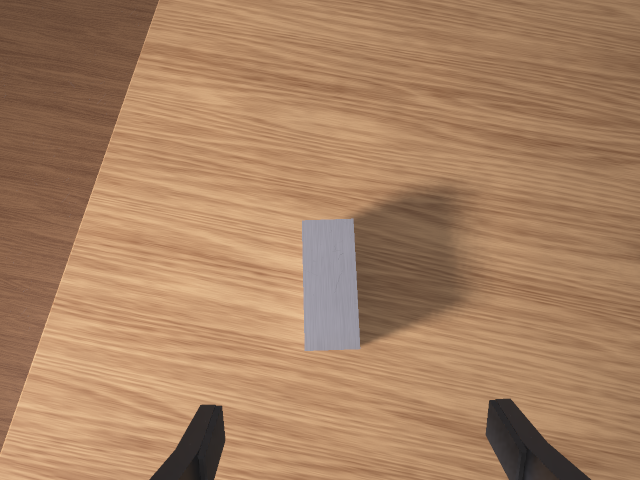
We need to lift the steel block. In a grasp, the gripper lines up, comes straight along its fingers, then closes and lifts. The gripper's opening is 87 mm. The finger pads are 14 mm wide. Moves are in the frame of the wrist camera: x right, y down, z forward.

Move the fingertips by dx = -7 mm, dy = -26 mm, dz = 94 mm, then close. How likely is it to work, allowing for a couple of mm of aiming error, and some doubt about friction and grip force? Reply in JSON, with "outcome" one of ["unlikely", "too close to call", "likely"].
{"outcome": "likely"}

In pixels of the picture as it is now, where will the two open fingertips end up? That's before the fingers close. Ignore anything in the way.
(250, 302) and (407, 299)
